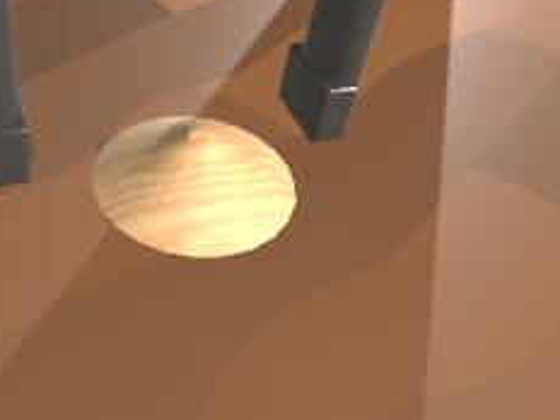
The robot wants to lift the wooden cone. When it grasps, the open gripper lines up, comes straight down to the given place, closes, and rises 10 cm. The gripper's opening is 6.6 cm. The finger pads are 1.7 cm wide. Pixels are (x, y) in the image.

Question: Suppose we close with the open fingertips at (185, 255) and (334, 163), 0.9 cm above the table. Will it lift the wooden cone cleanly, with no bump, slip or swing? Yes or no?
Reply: No
